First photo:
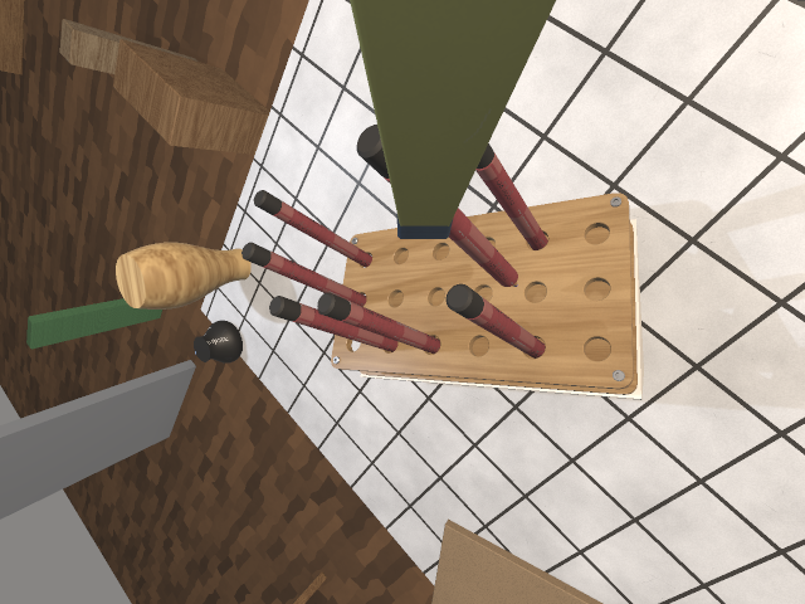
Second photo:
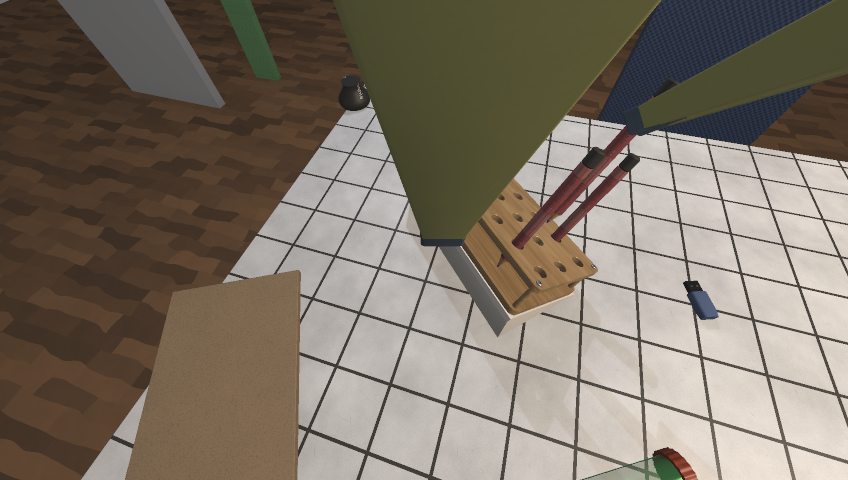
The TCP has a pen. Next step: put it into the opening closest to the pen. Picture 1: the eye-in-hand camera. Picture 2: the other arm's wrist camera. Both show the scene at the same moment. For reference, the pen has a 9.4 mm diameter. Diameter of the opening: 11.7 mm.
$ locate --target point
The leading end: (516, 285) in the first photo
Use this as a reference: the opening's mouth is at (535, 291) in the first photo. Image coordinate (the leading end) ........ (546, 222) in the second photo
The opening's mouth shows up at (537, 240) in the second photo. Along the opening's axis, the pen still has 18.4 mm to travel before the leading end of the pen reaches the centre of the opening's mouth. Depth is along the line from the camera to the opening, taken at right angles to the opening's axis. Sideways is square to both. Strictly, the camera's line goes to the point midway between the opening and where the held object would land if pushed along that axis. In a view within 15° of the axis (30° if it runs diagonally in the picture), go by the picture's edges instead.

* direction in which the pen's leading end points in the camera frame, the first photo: [0.53, 0.27, 0.81]
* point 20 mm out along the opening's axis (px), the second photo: (552, 224)
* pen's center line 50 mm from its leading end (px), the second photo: (589, 176)
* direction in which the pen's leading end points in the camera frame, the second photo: [-0.40, 0.67, 0.63]
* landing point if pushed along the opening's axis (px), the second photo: (533, 237)
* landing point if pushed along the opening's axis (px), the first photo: (526, 296)
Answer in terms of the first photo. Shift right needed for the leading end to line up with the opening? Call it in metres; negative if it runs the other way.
0.0045
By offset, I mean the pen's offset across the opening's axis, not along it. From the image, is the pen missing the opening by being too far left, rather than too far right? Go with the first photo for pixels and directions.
Yes
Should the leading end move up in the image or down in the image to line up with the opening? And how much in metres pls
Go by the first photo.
up, 0.0016 m
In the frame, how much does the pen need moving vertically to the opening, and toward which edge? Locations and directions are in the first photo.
1.6 mm, toward the top edge
